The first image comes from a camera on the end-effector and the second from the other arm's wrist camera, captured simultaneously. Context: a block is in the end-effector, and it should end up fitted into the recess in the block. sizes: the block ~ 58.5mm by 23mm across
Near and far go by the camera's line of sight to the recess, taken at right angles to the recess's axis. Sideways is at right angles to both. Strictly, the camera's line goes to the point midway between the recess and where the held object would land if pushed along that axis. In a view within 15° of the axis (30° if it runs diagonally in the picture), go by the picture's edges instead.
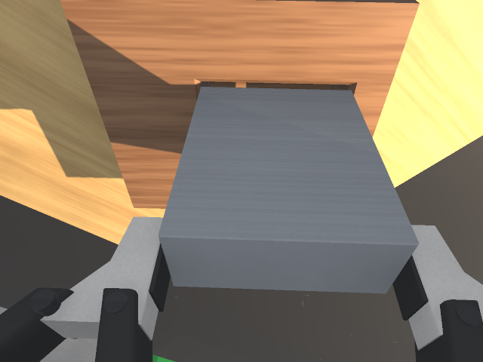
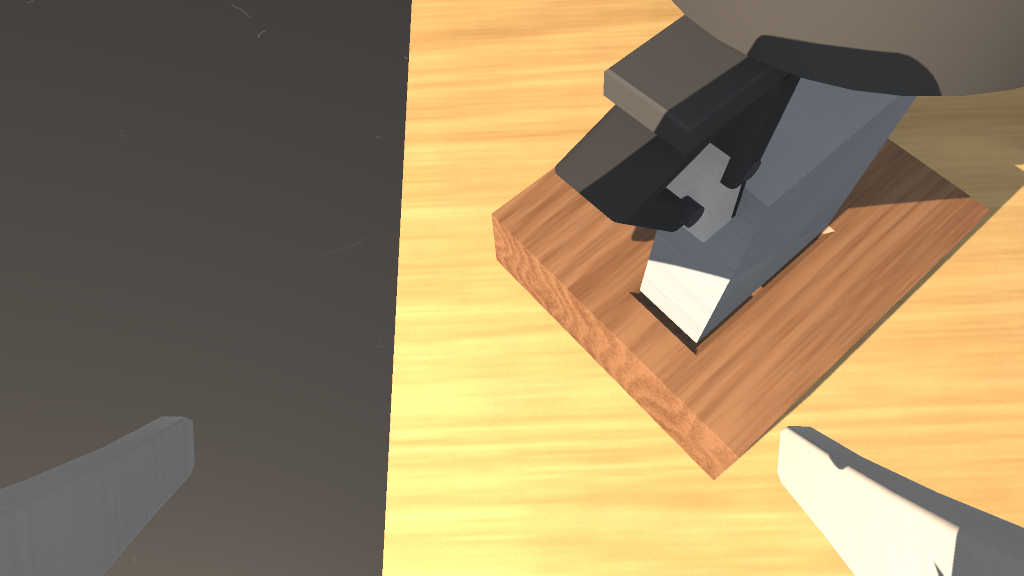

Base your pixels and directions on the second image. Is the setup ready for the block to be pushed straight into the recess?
Yes. It's lined up and straight, so guide it straight in.
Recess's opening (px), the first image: (272, 112)
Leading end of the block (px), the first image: (273, 113)
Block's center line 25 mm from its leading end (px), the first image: (276, 150)
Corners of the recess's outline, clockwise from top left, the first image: (199, 83), (350, 87), (337, 137), (204, 133)
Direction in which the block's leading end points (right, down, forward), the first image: [0.03, -0.69, 0.72]
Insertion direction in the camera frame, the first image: [0.03, -0.69, 0.72]
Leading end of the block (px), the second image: (733, 259)
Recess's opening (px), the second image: (733, 260)
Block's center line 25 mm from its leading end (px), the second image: (756, 215)
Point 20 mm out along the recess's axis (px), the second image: (750, 226)
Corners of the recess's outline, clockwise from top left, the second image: (637, 292), (766, 184), (825, 230), (696, 346)
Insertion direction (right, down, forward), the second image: [0.03, 0.45, 0.89]
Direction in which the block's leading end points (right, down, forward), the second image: [0.03, 0.45, 0.89]
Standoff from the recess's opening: 0.0014 m
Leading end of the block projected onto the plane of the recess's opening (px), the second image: (732, 261)
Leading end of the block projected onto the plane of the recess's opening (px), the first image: (273, 112)
